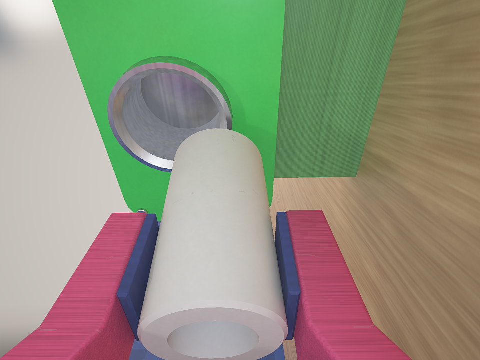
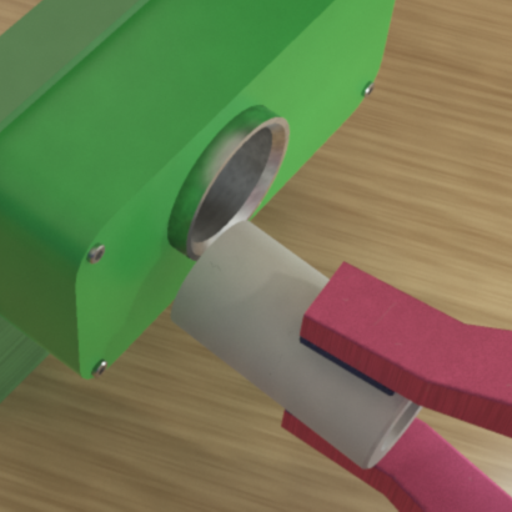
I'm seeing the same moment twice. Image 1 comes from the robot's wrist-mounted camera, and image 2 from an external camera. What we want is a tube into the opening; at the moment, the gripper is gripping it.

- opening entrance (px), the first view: [170, 125]
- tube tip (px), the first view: [218, 166]
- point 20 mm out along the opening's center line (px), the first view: [155, 165]
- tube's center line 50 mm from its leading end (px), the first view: [214, 334]
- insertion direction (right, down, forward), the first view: [0.00, -0.63, 0.77]
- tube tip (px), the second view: [211, 272]
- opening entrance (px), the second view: [239, 190]
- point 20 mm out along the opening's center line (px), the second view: [315, 240]
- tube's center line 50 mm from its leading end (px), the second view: [401, 414]
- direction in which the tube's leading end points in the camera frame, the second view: [-0.75, -0.56, 0.34]
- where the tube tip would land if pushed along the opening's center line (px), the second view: [198, 263]
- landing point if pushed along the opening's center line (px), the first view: [219, 160]

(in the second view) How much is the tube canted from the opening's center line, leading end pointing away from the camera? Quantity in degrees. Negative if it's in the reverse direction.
-1

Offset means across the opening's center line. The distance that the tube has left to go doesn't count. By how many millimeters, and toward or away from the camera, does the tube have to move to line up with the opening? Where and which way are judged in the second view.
5.2 mm toward the camera.

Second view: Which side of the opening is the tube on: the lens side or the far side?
the far side

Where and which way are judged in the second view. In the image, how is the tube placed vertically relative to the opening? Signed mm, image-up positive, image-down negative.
-17.8 mm

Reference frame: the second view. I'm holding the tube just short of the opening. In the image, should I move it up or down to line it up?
up

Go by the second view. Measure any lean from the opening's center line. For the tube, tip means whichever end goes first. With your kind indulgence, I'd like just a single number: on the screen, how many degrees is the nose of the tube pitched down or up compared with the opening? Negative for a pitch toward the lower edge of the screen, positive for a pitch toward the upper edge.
+2°

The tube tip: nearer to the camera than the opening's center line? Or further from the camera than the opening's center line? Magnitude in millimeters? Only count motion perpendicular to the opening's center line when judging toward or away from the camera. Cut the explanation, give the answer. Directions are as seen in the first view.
further, 8.5 mm

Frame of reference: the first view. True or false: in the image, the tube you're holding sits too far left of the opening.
False

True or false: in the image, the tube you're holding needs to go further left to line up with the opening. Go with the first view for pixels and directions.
True
